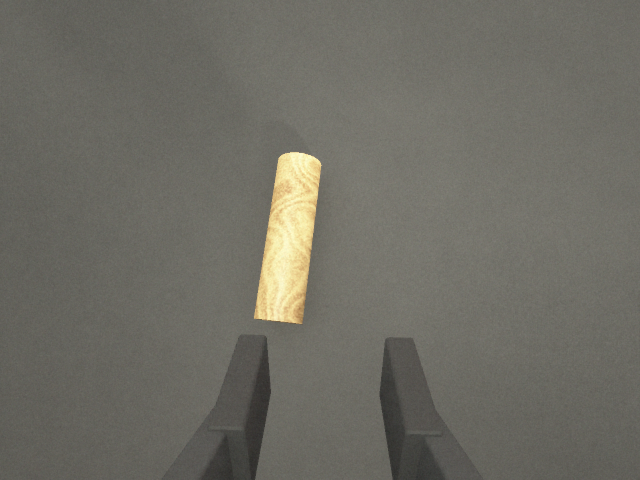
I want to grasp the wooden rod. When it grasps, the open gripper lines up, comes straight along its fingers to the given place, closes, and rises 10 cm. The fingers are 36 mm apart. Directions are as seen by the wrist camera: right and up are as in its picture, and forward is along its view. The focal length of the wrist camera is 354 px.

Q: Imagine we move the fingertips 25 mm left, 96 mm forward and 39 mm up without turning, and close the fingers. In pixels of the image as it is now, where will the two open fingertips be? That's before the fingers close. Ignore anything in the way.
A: (250, 241) and (311, 242)

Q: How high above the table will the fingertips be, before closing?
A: 34 mm

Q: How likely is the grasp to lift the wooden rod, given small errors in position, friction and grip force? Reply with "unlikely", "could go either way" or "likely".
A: unlikely

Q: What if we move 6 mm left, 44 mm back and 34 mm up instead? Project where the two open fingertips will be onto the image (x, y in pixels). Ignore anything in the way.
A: (206, 271) and (390, 274)

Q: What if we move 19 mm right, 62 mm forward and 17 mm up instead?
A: (324, 286) and (397, 287)

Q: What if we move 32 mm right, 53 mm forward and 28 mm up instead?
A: (353, 266) and (430, 267)

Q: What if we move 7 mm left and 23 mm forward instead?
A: (260, 344) and (353, 345)
